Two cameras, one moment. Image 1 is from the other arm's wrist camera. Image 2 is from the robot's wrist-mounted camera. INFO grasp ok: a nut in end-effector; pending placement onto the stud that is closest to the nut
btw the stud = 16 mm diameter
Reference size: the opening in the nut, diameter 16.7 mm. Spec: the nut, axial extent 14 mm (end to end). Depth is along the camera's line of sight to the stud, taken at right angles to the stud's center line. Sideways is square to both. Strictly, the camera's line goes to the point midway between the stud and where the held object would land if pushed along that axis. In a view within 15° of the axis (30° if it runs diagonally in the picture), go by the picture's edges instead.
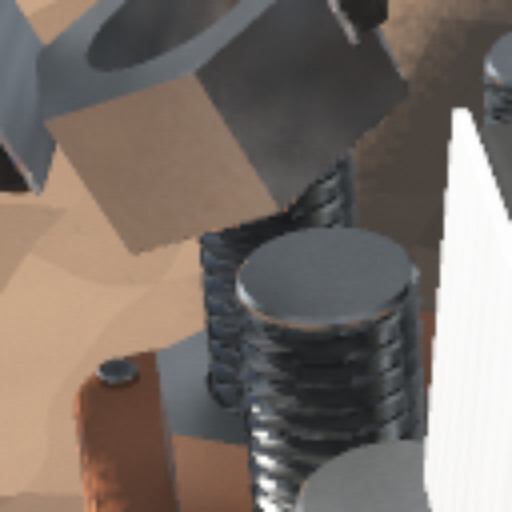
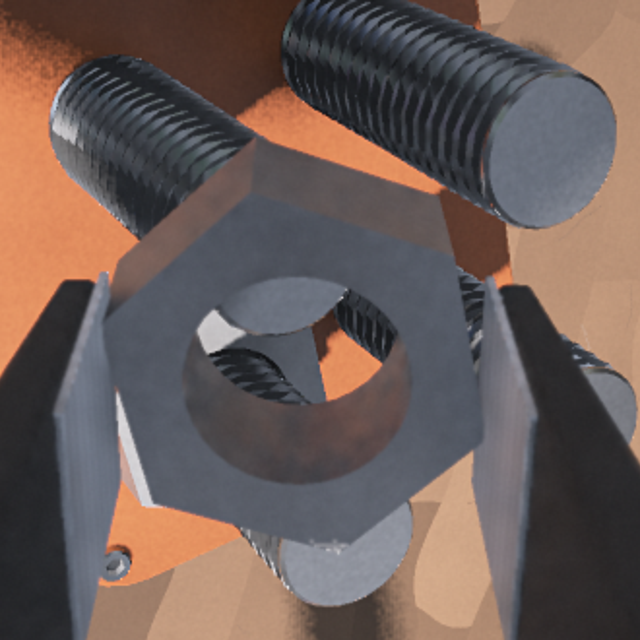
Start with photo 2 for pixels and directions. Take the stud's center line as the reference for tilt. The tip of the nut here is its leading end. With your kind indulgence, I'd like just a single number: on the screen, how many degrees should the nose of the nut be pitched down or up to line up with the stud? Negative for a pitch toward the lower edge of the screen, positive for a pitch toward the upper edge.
-17°

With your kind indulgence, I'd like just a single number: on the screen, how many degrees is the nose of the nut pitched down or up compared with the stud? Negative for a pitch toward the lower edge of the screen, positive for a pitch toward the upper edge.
+17°

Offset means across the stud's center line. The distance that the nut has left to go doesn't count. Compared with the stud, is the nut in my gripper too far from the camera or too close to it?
It's too close to the camera.

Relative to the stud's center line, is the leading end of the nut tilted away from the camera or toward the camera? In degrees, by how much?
20° away

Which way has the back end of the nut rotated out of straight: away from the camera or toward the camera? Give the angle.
Toward the camera, 20°
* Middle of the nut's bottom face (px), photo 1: (260, 141)
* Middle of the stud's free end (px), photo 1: (325, 271)
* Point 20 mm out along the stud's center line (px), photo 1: (312, 57)
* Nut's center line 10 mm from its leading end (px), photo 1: (198, 42)
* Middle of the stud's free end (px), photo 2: (286, 258)
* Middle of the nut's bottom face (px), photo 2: (298, 312)
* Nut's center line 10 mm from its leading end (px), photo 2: (297, 364)
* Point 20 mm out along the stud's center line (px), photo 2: (395, 343)
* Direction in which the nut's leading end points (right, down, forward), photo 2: [-0.06, -0.48, 0.88]
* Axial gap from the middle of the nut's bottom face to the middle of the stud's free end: 12 mm
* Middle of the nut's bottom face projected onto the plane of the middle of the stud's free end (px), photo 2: (237, 261)
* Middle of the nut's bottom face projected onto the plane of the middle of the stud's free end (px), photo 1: (269, 269)

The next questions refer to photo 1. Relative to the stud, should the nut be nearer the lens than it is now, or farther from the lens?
Nearer

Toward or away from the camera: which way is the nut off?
Away from the camera
